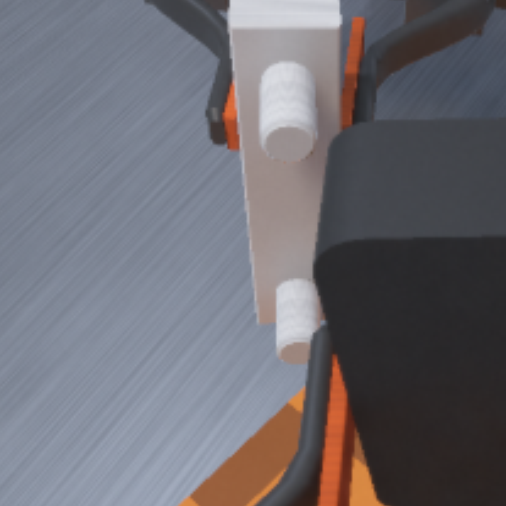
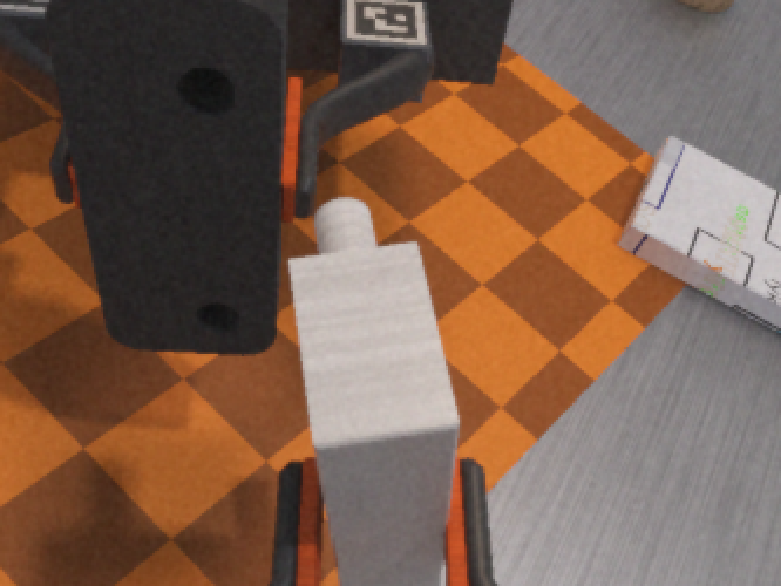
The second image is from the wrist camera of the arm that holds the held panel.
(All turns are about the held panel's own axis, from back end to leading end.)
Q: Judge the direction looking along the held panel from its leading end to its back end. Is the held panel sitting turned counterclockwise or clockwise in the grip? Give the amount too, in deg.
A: 0 deg

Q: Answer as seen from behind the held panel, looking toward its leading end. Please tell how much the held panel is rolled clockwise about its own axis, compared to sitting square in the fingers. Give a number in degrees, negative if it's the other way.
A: 0

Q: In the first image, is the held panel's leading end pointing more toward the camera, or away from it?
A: toward

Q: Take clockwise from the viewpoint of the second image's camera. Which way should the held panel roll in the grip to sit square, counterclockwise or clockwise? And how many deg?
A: 0 deg
